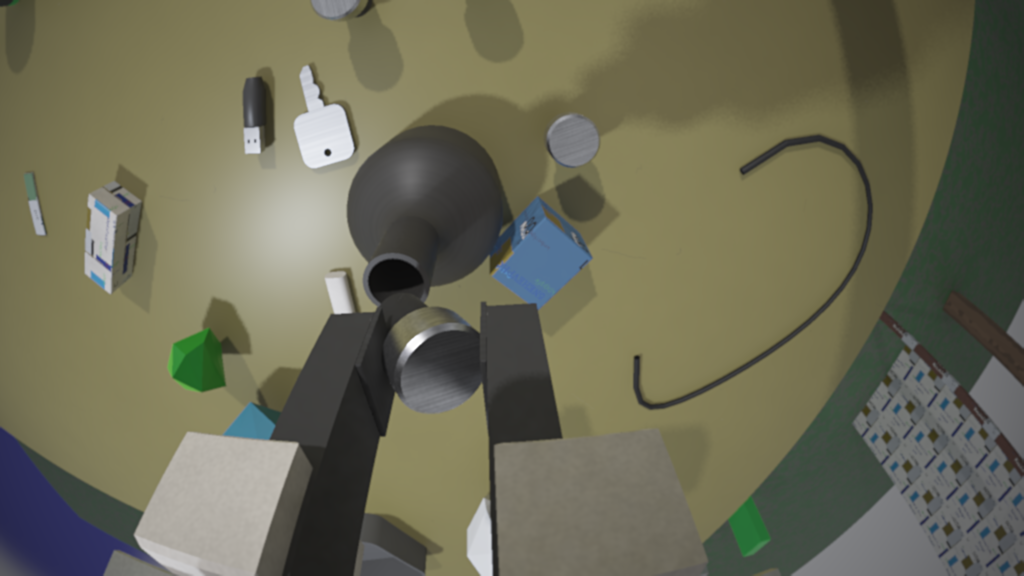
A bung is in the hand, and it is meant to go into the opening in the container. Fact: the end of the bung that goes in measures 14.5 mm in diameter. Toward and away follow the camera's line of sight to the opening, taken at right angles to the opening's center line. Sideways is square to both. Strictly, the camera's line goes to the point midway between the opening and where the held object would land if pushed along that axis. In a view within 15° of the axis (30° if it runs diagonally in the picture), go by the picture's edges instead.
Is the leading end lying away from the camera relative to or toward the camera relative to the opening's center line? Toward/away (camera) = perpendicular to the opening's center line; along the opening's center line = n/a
Away
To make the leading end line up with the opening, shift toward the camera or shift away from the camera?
Toward
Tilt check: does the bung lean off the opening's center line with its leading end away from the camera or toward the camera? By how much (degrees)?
Away, 19 degrees
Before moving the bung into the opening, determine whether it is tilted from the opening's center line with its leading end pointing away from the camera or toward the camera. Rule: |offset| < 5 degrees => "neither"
Away
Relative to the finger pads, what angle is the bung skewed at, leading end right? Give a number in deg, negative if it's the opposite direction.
-30
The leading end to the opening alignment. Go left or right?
Left
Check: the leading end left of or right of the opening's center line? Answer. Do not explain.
Right
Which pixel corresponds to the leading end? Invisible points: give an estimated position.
(400, 317)
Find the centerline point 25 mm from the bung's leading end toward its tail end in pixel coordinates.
(441, 367)
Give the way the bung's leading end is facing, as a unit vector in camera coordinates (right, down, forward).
[-0.54, -0.33, 0.78]
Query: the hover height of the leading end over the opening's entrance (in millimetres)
10.4 mm
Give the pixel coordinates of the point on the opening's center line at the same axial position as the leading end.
(387, 306)
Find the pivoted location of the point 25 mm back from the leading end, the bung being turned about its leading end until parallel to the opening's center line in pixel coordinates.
(380, 388)
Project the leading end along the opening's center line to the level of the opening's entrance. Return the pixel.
(407, 295)
